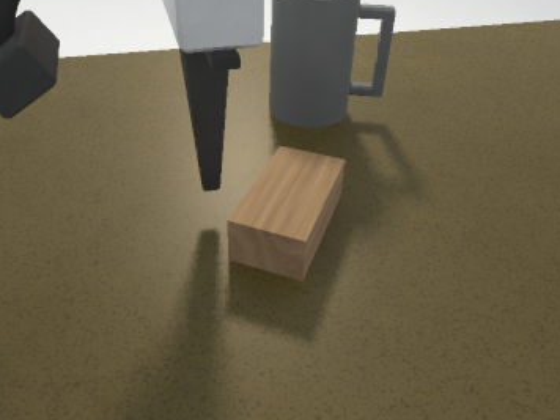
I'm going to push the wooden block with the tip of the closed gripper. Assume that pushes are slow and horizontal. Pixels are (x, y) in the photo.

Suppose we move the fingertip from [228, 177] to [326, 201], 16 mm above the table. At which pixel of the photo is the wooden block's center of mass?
[290, 206]

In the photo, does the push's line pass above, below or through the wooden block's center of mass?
Above it

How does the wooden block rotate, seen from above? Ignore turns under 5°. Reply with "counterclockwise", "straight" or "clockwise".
clockwise
